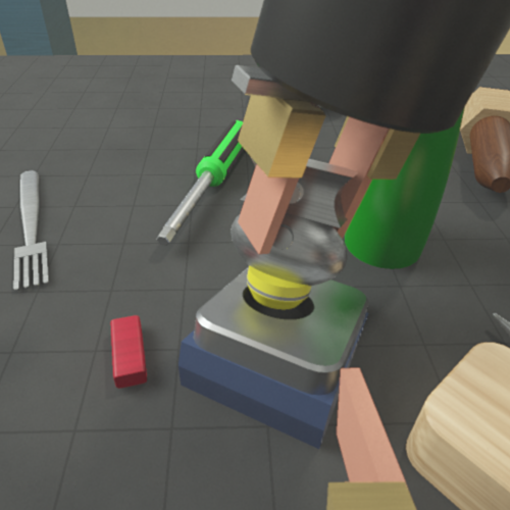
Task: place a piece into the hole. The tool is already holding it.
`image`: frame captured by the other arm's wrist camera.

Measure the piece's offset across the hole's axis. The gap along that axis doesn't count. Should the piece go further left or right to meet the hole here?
right
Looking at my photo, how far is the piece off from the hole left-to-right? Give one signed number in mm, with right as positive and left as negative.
-1.4 mm
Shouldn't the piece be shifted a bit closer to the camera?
Yes
